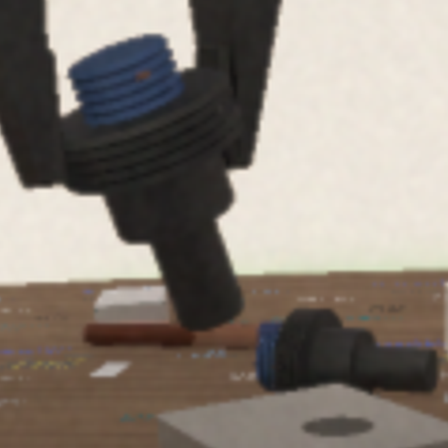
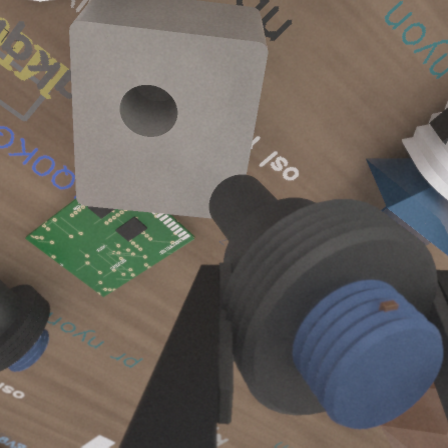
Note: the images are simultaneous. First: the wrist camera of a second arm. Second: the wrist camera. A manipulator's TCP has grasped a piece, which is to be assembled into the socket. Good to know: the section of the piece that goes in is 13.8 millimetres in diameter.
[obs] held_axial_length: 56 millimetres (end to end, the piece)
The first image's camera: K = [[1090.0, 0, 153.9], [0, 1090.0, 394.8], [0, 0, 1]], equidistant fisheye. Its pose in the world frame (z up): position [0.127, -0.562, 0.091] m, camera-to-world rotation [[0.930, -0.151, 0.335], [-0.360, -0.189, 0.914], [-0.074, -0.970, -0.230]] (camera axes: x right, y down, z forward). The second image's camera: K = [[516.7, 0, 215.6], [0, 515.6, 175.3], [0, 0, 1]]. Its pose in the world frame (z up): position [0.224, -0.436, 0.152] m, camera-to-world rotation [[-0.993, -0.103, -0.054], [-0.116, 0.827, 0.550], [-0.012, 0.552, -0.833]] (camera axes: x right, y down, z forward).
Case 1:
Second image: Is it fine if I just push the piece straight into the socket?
No. Swing the piece's tail end 20° left and 10° away from the camera, pivoting on its tip. Move the piece 23.6 mm left and 7.1 mm towards the camera. Then push it straight in.
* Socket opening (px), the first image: (338, 426)
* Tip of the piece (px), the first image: (212, 313)
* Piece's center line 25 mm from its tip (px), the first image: (171, 202)
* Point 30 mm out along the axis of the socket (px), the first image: (332, 282)
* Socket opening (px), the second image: (148, 111)
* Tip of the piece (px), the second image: (235, 200)
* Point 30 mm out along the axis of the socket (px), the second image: (131, 174)
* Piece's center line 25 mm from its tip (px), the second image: (286, 259)
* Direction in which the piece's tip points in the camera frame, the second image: [-0.35, -0.41, 0.84]
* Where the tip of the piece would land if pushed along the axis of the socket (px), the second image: (234, 144)
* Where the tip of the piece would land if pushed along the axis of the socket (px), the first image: (220, 437)

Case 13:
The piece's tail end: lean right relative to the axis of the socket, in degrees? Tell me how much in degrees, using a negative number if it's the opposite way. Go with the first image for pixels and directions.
-14

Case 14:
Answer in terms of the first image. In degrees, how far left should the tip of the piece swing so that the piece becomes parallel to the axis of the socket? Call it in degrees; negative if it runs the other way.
+14

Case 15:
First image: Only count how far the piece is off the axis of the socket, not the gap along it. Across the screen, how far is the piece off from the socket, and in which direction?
24.3 mm to the left

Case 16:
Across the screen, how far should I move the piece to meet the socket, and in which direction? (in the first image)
24.3 mm to the right
